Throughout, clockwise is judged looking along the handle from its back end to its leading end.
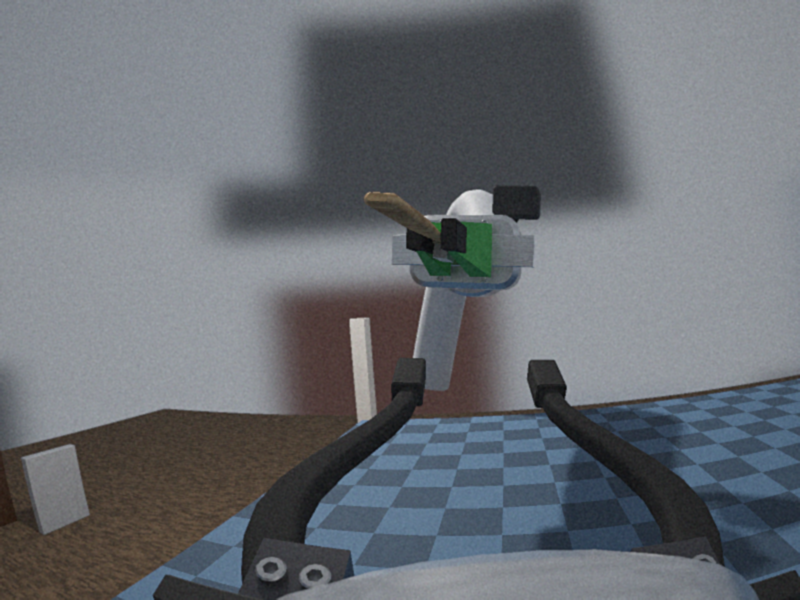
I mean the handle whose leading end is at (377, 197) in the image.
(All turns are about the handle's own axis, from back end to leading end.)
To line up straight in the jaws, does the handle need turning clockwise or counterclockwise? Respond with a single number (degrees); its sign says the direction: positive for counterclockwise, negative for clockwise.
-6

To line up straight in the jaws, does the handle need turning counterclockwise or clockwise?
clockwise
